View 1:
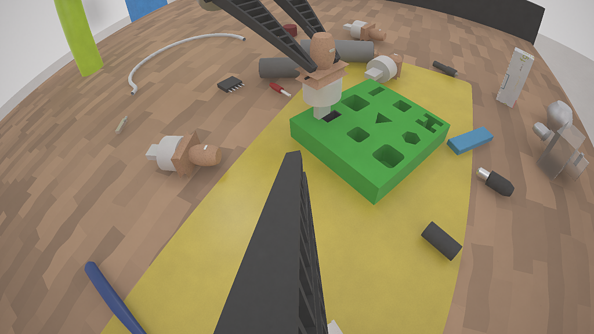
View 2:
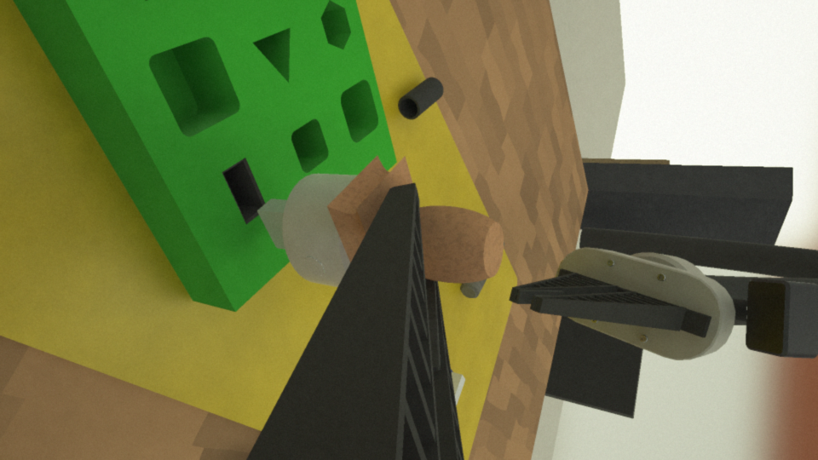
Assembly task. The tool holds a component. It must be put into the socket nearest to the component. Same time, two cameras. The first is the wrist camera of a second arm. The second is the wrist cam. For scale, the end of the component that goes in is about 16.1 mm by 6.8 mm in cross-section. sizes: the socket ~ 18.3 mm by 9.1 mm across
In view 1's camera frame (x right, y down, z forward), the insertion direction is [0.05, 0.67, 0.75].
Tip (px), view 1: (322, 114)
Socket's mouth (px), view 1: (331, 116)
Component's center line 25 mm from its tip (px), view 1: (322, 92)
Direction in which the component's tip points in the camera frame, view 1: [0.05, 0.67, 0.75]
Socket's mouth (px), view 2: (245, 191)
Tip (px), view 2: (272, 223)
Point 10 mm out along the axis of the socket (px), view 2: (266, 192)
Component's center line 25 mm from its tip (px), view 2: (329, 230)
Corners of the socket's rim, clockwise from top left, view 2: (224, 173), (244, 160), (265, 207), (247, 221)
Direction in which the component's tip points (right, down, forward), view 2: [-0.86, -0.09, 0.50]
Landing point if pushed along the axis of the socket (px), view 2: (258, 221)
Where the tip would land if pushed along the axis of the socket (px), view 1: (321, 120)

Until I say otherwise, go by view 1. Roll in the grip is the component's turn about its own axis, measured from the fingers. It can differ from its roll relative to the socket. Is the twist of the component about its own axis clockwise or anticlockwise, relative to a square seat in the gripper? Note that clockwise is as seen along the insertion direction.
Anticlockwise

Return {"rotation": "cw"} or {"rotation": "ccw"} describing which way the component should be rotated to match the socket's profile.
{"rotation": "cw"}

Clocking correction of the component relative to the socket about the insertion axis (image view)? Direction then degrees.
CW 4 deg

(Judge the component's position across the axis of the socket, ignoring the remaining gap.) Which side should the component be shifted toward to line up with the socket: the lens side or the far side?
the far side

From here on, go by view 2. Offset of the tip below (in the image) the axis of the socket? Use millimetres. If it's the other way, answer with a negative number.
10.1

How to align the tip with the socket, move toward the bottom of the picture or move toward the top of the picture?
Up
